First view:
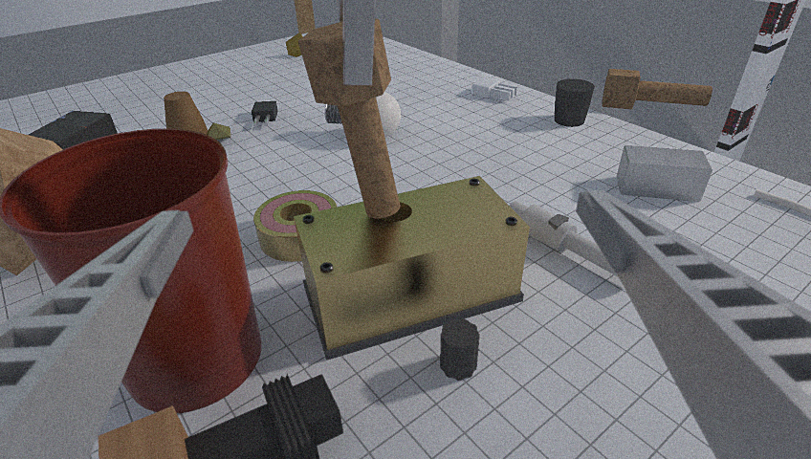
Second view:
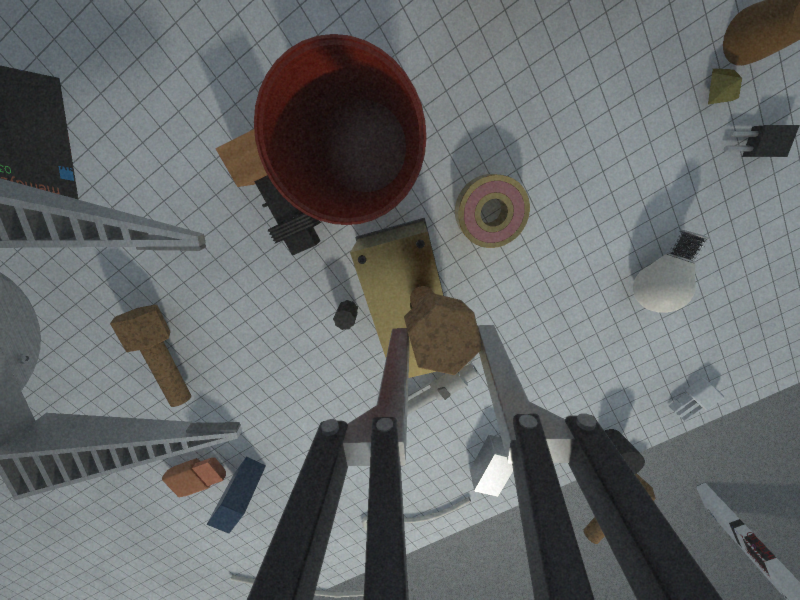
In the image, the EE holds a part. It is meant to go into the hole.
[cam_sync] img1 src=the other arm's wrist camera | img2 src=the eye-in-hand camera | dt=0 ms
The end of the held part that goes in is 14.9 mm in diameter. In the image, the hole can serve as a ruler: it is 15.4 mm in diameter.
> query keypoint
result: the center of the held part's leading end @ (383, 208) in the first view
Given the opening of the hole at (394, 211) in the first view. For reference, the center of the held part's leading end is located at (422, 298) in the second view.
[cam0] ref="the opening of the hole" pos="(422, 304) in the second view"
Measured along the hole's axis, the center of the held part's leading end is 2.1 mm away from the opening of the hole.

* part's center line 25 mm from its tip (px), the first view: (370, 156)
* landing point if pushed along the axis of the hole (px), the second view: (422, 297)
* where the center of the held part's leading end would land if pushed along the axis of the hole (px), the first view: (383, 212)
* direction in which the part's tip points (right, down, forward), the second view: [-0.07, -0.23, 0.97]

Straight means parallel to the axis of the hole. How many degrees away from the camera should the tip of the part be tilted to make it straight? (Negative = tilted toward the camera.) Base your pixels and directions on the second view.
-8°

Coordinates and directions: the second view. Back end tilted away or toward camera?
toward

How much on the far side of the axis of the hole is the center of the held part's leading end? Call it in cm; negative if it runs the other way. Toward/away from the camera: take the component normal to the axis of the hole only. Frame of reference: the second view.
-0.5

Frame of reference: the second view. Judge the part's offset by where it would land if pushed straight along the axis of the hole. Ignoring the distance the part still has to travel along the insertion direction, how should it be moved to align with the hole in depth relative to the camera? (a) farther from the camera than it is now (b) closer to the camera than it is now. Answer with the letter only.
a

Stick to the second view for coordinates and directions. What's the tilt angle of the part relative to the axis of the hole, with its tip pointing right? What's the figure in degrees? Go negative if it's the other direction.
-5
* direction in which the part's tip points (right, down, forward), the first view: [0.18, 0.82, 0.54]
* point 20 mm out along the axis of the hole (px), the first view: (392, 171)
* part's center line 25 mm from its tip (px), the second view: (428, 308)

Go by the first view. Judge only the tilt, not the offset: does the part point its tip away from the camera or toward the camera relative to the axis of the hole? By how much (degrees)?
3° toward

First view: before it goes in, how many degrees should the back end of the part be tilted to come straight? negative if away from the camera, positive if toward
+3°
